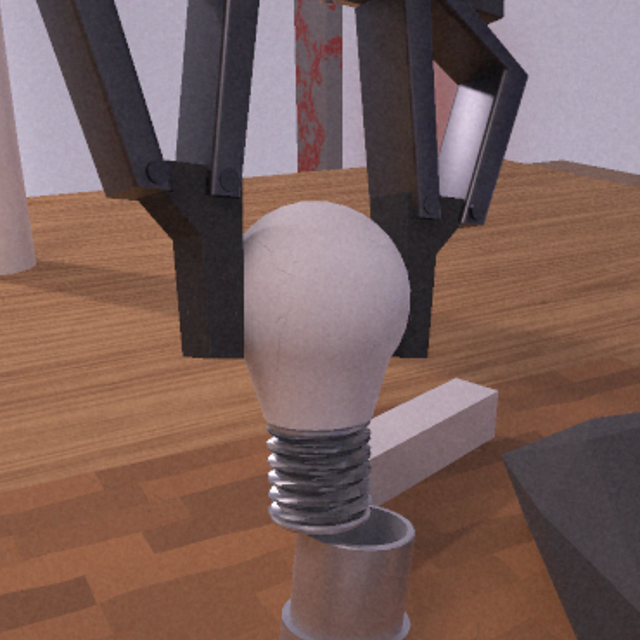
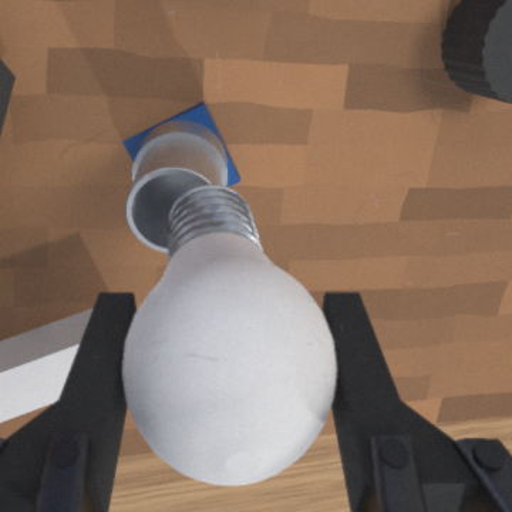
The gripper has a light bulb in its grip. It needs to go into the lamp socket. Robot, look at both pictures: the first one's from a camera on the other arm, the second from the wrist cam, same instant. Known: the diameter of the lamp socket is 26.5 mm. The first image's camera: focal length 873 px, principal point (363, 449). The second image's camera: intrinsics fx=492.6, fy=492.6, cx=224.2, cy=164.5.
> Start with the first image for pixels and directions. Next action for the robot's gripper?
Tilt the light bulb's rear end 6° to the right, pivoting on its leading end. Shift the light bulb 9.3 mm to the right and 6.1 mm away from the viewer. Then push it straight in.
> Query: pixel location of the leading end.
(320, 516)
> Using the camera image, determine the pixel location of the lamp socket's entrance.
(356, 523)
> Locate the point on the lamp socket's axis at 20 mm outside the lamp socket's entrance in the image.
(365, 450)
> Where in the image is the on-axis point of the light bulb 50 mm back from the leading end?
(316, 315)
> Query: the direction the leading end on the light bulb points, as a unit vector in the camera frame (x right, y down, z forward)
[0.00, 0.96, 0.29]
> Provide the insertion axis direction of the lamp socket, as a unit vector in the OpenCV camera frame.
[-0.11, 0.95, 0.31]
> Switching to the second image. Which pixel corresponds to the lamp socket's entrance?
(174, 212)
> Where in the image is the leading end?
(209, 218)
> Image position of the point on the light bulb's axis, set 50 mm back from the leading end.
(227, 346)
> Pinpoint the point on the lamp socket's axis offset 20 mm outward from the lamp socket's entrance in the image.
(168, 247)
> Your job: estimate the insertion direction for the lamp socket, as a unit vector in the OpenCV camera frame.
[-0.02, -0.38, 0.92]
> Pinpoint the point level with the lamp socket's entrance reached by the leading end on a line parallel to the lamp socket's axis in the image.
(210, 213)
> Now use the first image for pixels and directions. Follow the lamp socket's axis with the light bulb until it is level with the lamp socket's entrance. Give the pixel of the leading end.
(319, 529)
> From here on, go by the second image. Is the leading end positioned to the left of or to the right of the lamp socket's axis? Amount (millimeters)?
right, 11.1 mm
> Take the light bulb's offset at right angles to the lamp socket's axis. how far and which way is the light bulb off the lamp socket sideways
11.1 mm right
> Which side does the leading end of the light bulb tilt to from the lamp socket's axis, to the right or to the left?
left
